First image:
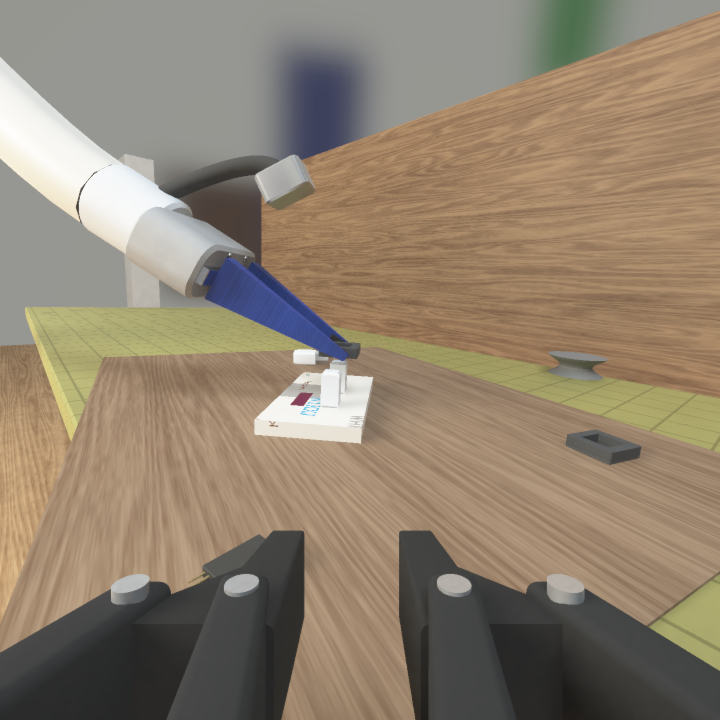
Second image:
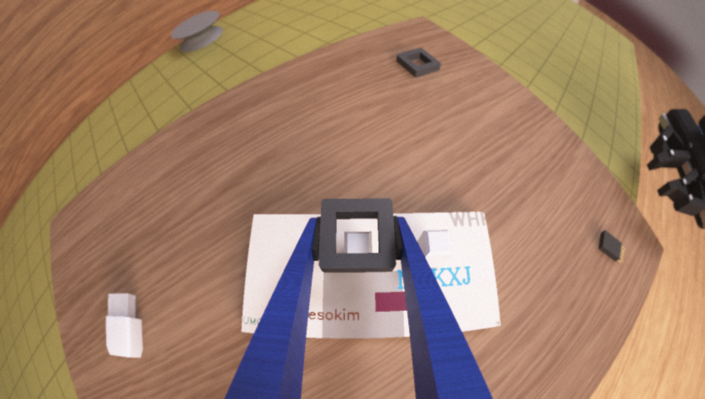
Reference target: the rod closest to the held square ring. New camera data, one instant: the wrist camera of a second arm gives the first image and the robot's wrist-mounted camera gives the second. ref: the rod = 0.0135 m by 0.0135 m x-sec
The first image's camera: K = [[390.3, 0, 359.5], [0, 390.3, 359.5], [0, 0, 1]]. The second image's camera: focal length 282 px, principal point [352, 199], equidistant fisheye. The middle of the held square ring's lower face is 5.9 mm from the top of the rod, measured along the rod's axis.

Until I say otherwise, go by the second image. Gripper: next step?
It's lined up and straight, so slide it straight on.
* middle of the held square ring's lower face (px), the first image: [340, 354]
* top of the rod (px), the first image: [339, 361]
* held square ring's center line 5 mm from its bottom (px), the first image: [340, 348]
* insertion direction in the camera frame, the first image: [-0.05, 0.98, 0.19]
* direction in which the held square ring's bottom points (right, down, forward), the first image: [-0.05, 0.98, 0.20]
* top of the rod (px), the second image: [358, 243]
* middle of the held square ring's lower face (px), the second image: [357, 238]
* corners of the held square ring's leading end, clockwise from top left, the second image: [323, 206], [390, 206], [394, 271], [320, 272]
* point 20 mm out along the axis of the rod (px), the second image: [358, 228]
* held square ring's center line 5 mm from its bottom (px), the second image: [357, 234]
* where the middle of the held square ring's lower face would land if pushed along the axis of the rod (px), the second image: [357, 242]
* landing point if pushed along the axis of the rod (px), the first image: [339, 361]
